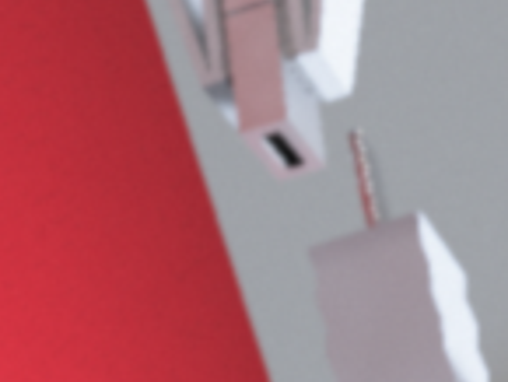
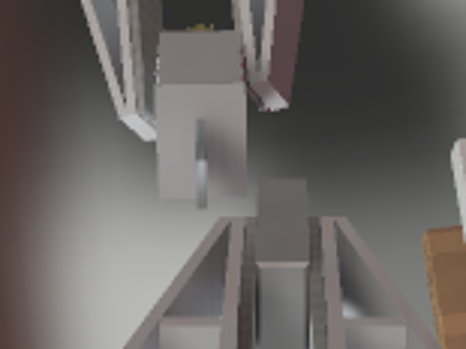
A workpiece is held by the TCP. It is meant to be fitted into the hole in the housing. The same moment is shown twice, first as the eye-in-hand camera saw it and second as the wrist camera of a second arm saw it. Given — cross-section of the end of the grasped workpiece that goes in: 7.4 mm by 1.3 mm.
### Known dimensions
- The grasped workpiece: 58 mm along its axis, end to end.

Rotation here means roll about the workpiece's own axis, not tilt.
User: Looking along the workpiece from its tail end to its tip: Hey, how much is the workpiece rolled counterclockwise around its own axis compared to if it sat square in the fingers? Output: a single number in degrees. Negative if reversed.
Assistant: 18

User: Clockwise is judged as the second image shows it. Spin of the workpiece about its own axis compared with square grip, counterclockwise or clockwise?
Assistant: Clockwise
